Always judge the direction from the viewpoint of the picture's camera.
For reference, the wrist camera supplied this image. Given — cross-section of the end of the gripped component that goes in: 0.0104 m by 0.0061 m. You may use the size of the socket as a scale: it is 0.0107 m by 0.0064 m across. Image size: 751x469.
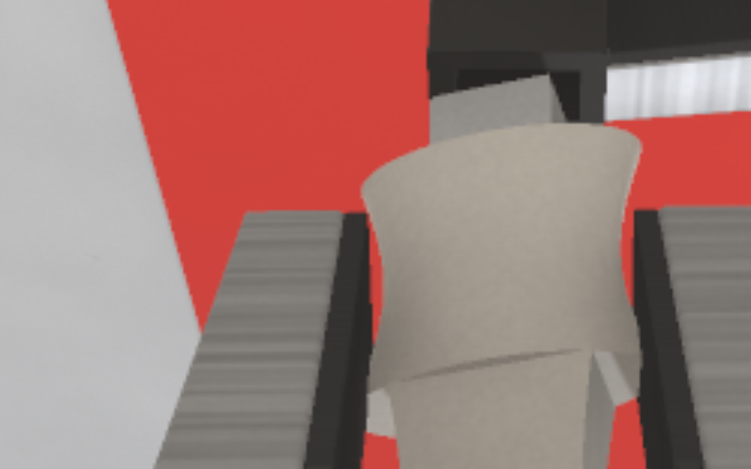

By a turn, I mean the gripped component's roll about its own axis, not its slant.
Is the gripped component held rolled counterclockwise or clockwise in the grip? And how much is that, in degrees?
15° counterclockwise
